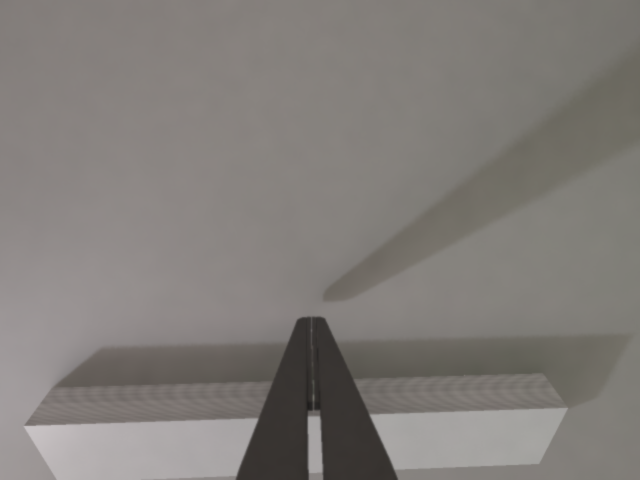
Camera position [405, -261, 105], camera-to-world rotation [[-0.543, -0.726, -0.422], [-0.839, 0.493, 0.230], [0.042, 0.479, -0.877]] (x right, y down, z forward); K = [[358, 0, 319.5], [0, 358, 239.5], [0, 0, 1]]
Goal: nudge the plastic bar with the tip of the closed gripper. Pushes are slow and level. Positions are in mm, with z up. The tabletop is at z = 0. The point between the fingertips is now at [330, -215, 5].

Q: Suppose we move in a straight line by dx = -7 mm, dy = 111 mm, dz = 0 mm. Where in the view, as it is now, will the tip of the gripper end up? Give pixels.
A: [109, 441]

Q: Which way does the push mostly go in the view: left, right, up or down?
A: left

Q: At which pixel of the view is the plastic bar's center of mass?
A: [304, 427]

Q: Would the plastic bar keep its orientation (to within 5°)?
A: No

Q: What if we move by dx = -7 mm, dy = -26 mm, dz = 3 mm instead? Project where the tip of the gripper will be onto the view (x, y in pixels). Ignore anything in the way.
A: [386, 307]
